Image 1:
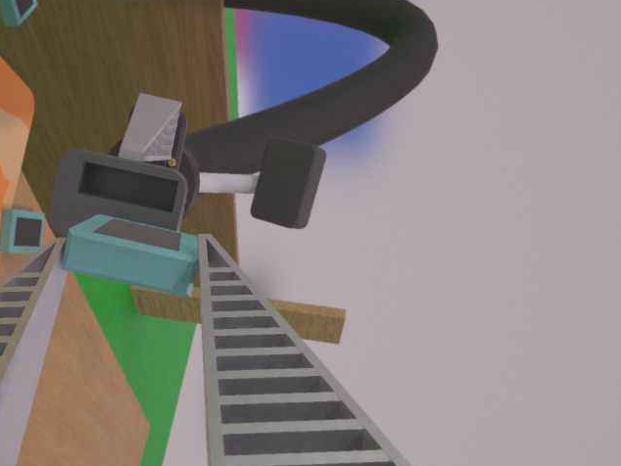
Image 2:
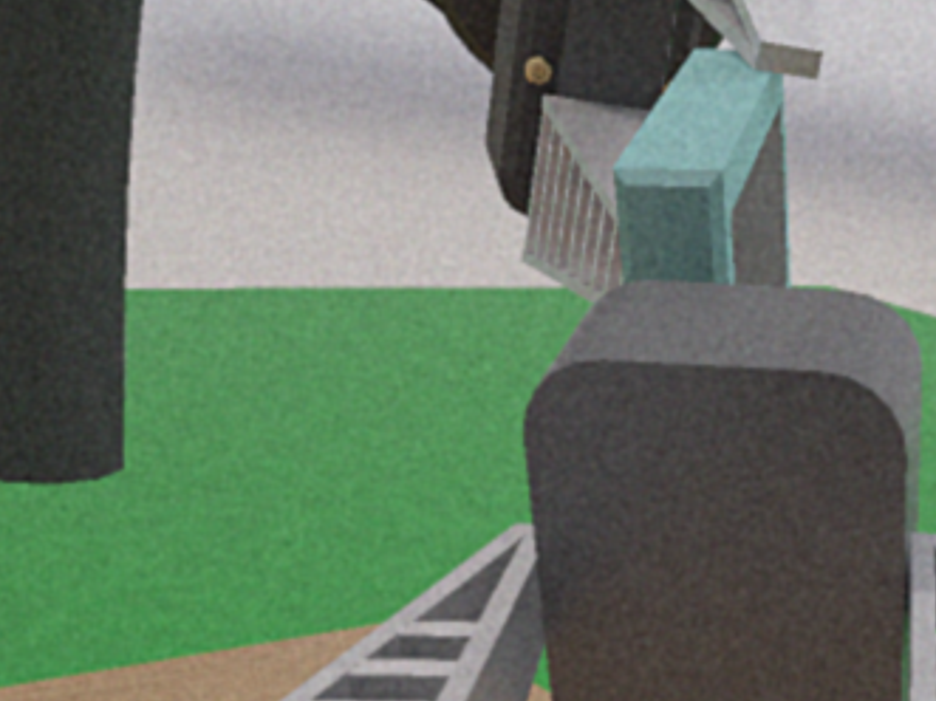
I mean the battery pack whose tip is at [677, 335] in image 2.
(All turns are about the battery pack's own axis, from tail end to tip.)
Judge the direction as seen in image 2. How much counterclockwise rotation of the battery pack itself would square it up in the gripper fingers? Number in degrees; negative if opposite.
-14

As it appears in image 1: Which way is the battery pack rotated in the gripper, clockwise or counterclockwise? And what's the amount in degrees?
Clockwise, 14°
